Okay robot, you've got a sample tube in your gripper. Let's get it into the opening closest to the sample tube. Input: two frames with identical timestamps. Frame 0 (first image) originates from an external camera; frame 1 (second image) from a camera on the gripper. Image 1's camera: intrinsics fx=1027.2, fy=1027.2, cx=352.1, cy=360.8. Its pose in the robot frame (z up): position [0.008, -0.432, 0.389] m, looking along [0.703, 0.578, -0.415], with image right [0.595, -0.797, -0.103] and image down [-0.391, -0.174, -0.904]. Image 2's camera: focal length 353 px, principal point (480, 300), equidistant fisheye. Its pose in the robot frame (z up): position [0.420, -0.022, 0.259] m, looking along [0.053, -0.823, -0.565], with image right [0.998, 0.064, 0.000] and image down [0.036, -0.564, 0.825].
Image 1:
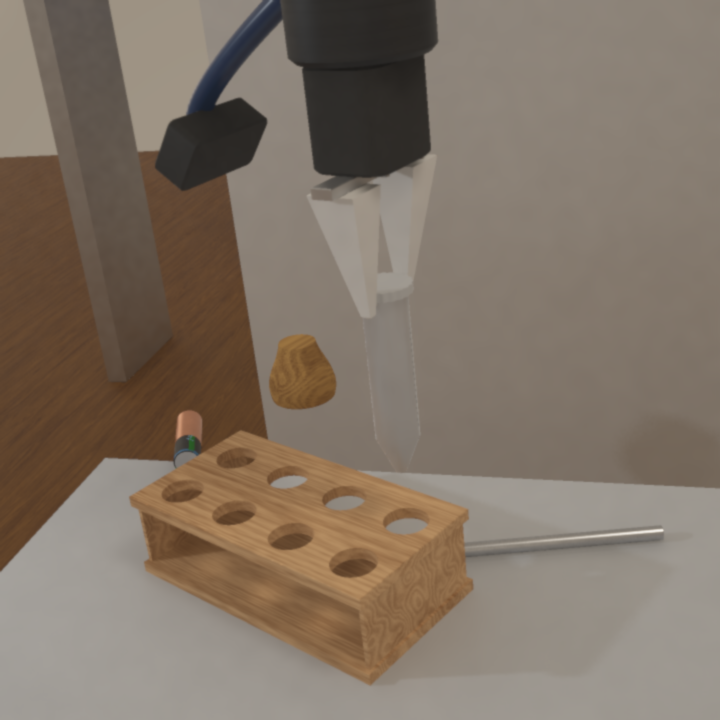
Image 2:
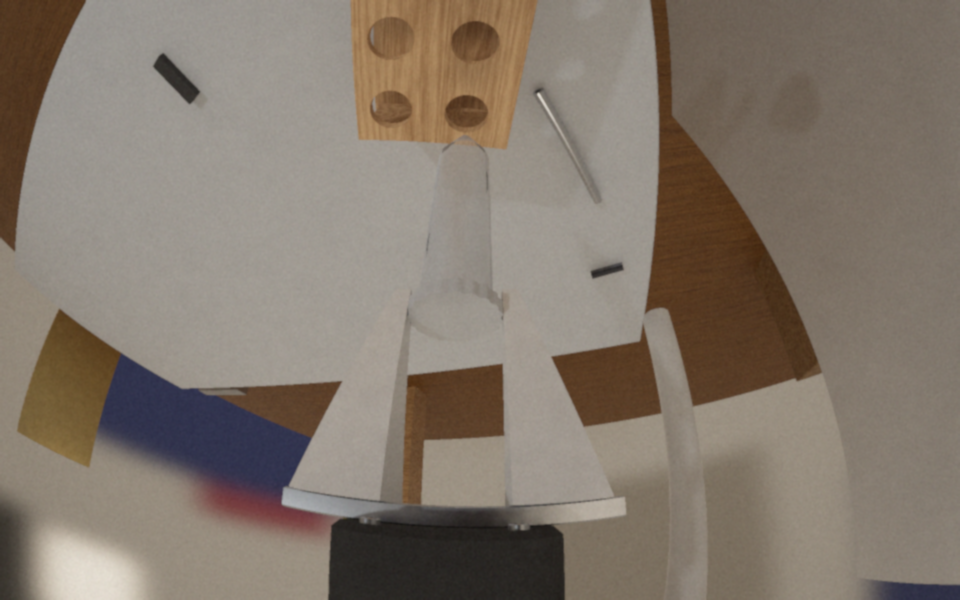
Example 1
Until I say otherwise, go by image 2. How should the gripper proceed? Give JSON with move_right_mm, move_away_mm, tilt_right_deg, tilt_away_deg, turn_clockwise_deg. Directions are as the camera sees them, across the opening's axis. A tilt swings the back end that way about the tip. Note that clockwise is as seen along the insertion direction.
{"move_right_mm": -0.2, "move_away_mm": 0.2, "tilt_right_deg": 0, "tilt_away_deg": 0, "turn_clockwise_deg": 0}
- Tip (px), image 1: (401, 470)
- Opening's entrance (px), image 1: (406, 520)
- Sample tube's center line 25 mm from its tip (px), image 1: (397, 432)
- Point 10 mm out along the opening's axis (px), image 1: (404, 506)
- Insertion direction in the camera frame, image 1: [0.10, 0.90, 0.42]
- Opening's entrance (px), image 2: (466, 114)
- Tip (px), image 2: (465, 139)
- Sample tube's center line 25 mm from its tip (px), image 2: (463, 163)
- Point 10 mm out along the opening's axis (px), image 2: (466, 121)
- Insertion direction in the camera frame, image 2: [0.00, -0.82, 0.57]
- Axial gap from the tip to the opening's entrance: 34.5 mm
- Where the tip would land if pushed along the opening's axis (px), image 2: (466, 114)
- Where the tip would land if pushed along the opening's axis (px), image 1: (406, 520)
